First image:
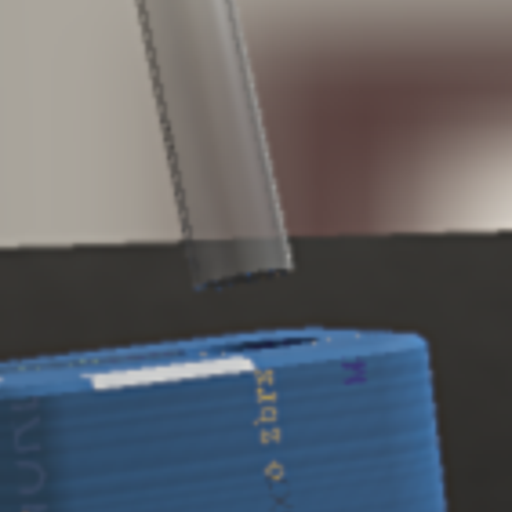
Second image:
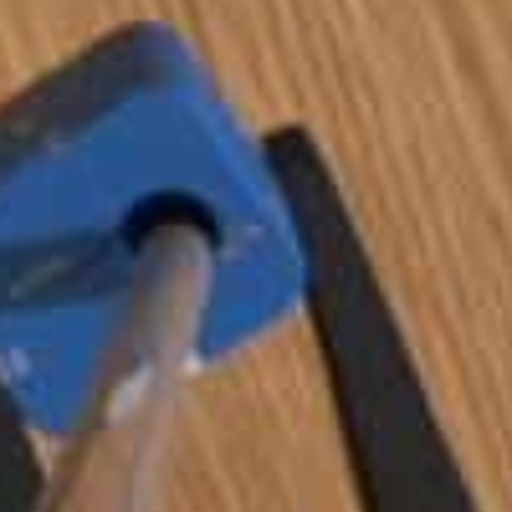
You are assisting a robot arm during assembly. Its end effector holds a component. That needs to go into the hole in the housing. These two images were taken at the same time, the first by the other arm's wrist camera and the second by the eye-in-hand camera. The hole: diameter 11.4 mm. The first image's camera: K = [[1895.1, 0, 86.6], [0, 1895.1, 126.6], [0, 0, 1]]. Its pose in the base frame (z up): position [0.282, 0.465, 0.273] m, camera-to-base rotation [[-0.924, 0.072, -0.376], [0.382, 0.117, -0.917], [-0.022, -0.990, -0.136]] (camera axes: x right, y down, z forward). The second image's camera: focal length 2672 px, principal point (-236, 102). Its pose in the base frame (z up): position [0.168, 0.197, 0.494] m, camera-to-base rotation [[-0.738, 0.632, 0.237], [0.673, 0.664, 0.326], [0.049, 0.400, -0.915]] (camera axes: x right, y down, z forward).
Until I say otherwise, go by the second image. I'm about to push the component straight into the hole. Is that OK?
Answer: No. Swing the component's back end 6.2° right and 6.7° away from the camera, pivoting on its tip. Then slide it straight in.
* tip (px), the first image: (243, 279)
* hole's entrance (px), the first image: (248, 346)
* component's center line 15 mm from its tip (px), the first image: (205, 98)
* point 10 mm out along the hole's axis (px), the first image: (235, 221)
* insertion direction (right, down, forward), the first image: [0.10, 0.99, -0.06]
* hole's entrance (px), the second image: (169, 239)
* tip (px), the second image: (175, 261)
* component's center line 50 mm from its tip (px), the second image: (135, 381)
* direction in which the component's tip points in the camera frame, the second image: [0.22, -0.16, 0.96]
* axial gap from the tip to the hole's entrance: 5.4 mm
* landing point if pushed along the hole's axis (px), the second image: (173, 246)
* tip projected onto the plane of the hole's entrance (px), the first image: (250, 346)
